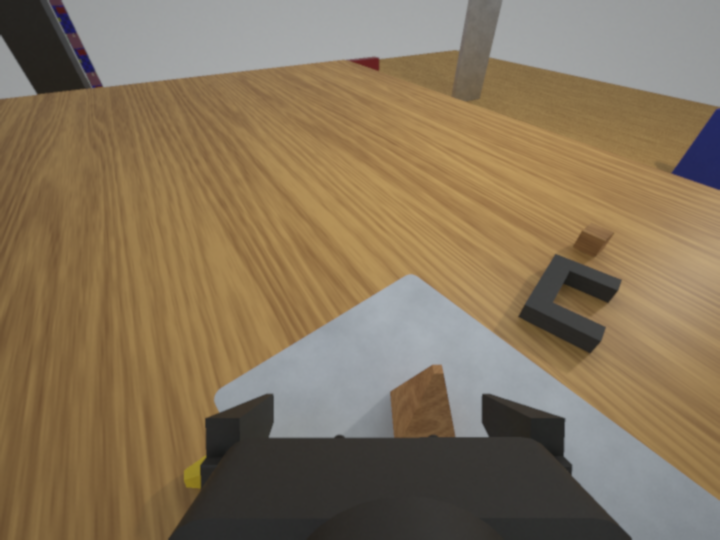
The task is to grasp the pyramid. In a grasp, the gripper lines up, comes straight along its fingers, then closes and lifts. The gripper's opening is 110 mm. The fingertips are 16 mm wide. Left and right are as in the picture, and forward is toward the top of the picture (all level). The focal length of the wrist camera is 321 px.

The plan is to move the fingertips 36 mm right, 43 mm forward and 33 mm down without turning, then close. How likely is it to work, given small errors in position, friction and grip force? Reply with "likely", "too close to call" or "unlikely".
likely
